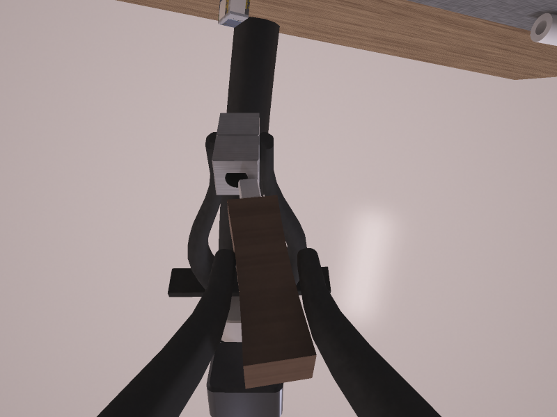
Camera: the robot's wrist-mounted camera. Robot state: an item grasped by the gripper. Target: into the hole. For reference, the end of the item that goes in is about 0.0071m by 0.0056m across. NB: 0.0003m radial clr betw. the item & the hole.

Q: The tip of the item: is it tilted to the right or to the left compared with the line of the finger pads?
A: Left

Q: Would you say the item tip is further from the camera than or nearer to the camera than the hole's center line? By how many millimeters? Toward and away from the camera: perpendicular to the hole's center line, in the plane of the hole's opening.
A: Further, 1 mm

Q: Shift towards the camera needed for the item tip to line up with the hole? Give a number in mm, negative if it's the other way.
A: 1

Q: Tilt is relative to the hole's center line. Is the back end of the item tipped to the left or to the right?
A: right

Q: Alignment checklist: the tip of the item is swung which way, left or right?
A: left

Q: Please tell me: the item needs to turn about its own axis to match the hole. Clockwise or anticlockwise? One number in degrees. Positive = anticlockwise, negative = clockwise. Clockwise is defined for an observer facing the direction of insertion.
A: 0

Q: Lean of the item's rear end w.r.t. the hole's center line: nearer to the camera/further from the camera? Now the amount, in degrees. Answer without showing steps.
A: Further, 1°
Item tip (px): (248, 183)
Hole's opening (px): (236, 178)
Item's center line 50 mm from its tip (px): (269, 309)
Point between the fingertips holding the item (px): (266, 259)
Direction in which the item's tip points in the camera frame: [-0.16, -0.68, 0.71]

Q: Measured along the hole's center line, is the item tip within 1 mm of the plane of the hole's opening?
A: Yes
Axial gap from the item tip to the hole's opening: 1 mm
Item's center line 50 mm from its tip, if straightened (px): (241, 308)
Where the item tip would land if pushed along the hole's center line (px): (248, 182)
